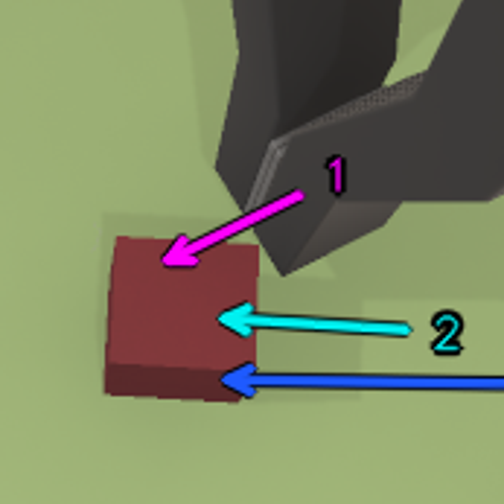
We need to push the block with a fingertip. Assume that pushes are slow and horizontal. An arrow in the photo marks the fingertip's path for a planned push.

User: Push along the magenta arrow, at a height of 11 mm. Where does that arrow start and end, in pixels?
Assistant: From [298, 195] to [167, 260]

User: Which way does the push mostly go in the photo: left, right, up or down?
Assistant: left

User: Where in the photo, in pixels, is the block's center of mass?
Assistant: [178, 321]

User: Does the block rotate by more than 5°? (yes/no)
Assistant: yes
